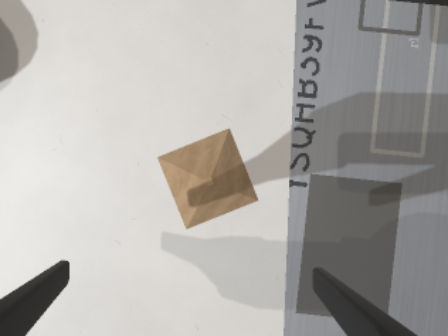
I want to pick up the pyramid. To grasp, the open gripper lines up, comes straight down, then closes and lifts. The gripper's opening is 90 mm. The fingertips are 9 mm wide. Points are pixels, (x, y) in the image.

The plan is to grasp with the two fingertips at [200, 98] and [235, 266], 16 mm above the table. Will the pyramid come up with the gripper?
No.
